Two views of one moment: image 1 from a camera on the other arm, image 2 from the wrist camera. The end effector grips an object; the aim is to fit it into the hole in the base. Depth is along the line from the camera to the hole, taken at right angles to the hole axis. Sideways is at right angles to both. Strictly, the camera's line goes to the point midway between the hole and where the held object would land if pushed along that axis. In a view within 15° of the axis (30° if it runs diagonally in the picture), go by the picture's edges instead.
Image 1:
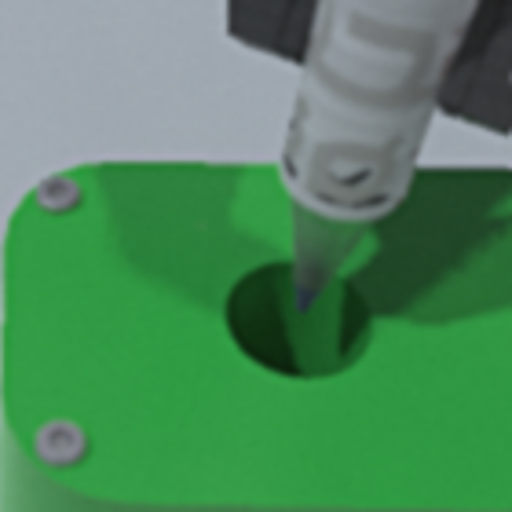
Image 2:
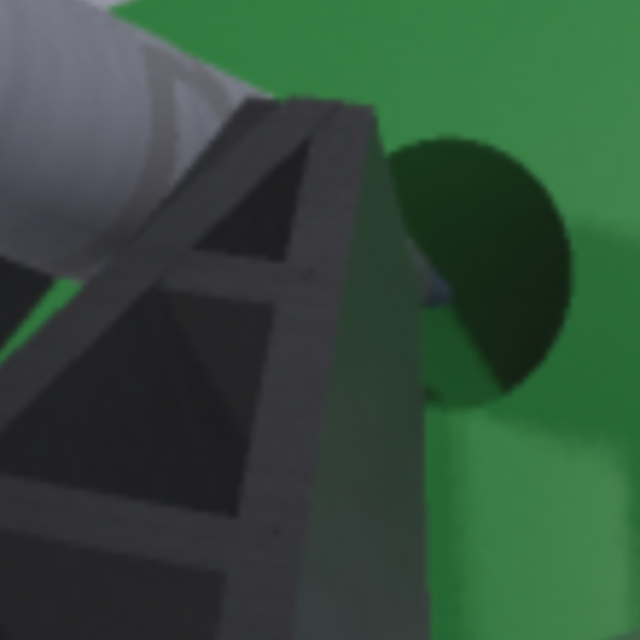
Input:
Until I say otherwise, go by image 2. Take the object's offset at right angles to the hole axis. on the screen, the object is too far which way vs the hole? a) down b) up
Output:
a

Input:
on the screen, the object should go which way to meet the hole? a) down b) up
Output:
b

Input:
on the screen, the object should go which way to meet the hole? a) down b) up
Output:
b
